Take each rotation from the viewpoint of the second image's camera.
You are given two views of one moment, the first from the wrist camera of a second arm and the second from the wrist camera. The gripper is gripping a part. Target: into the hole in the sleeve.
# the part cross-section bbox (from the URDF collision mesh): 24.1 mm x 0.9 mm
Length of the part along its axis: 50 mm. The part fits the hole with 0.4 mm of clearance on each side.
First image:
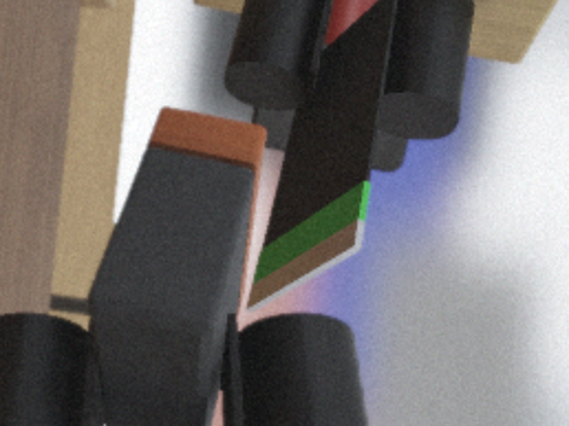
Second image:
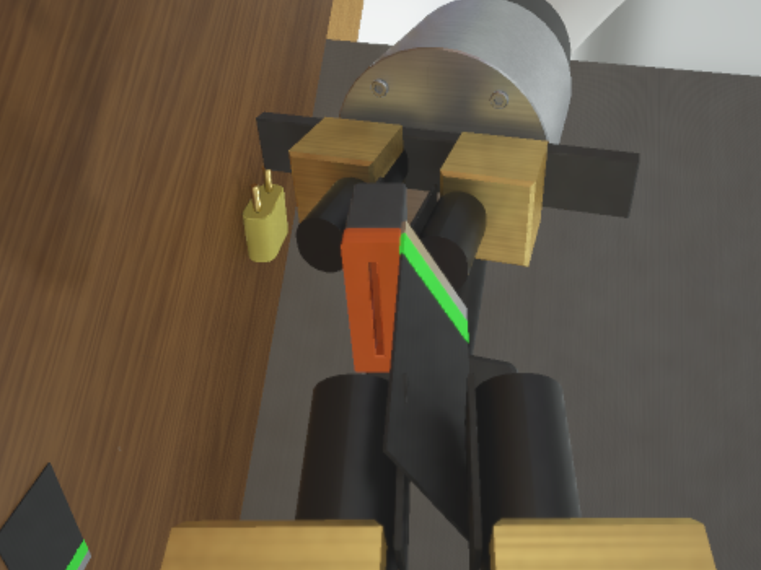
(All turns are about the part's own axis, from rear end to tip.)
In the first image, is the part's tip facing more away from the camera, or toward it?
Toward
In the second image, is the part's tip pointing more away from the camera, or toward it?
Away
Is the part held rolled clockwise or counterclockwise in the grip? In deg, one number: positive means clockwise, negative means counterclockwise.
-29
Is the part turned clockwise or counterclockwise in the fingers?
Counterclockwise
